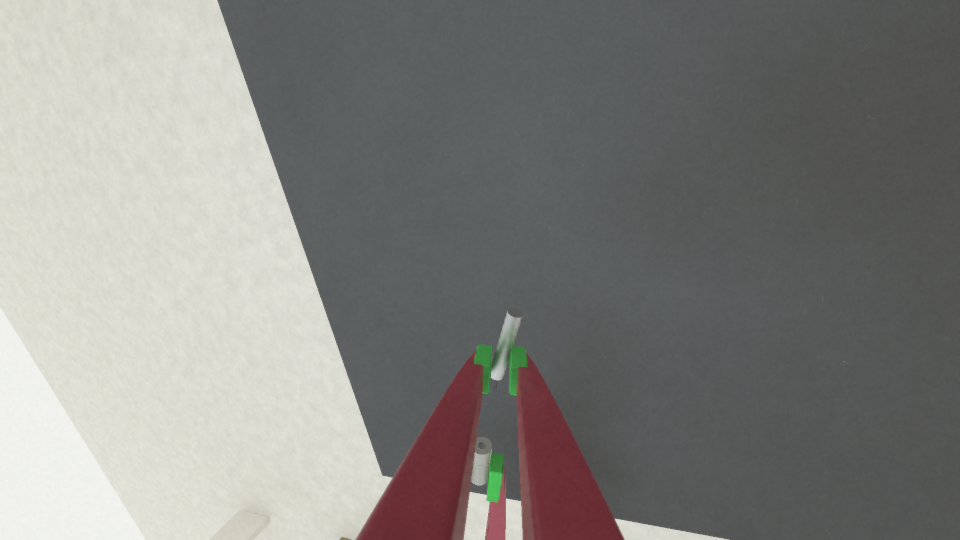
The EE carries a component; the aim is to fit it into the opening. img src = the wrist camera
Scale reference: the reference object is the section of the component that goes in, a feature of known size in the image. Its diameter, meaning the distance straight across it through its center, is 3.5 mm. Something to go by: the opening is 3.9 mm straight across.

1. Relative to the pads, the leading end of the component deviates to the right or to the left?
Left
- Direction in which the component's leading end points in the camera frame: [-0.20, 0.84, 0.50]
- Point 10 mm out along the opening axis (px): (483, 431)
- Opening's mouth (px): (481, 445)
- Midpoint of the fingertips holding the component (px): (500, 357)
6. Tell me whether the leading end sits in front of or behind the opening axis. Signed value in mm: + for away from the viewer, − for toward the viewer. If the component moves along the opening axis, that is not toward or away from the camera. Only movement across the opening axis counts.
1
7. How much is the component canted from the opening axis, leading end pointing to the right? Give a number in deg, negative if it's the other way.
-8
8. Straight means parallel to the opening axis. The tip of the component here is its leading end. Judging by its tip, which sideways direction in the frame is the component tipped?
Left
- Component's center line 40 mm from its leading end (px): (515, 312)
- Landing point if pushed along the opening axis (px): (486, 445)
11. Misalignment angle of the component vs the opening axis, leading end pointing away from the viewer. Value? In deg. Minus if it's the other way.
0
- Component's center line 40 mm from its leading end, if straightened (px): (500, 310)
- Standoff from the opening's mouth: 38 mm
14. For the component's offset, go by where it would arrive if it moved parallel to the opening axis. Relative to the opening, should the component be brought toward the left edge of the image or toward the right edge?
It should be brought toward the left edge.
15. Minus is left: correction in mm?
-2 mm
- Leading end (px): (492, 386)
